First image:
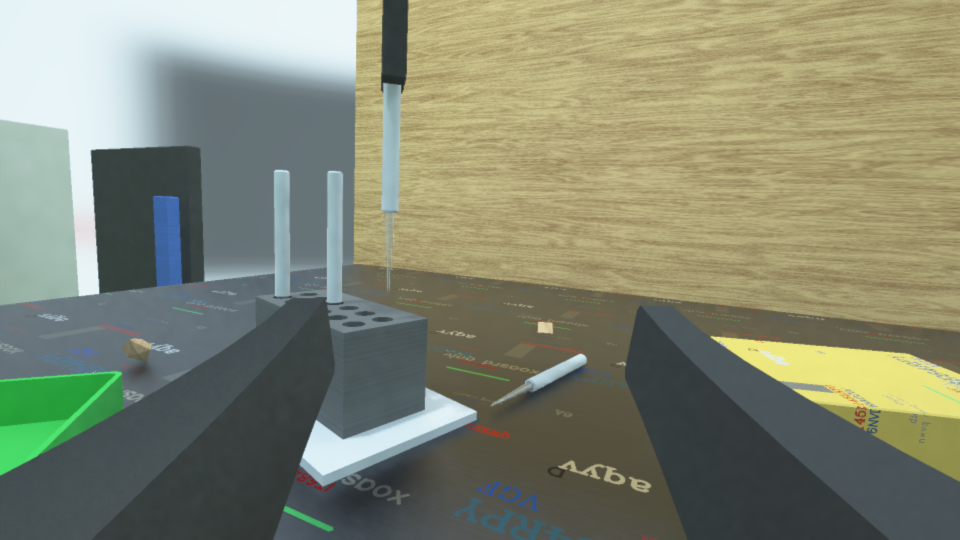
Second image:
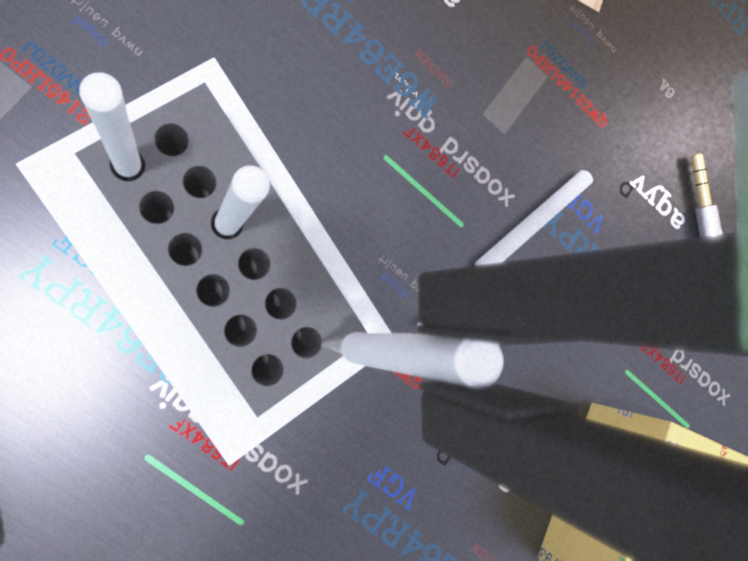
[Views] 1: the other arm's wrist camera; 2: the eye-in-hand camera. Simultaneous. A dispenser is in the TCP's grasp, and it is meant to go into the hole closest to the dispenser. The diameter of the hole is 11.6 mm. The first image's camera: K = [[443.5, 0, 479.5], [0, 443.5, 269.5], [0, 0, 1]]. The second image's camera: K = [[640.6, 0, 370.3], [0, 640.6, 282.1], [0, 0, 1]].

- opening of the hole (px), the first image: [382, 319]
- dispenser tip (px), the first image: [388, 292]
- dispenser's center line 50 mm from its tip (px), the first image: [390, 198]
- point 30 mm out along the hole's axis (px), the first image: [383, 264]
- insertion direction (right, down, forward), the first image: [-0.05, 0.99, 0.12]
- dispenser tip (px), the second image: [322, 344]
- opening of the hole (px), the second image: [306, 342]
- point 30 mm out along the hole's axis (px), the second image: [324, 348]
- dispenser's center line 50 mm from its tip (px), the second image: [362, 348]
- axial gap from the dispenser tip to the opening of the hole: 14.6 mm
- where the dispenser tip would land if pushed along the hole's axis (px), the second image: [314, 342]
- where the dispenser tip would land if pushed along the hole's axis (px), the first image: [387, 319]
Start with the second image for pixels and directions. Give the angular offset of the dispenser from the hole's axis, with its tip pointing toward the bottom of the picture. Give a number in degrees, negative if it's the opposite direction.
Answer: 2
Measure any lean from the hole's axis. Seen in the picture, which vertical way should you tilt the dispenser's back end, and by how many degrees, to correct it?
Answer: Down, 2°
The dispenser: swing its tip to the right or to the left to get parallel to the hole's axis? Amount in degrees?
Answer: 0°
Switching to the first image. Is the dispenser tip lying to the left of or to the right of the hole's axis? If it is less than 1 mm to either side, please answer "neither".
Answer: right
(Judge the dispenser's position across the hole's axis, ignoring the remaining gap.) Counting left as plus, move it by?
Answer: 2.8 mm
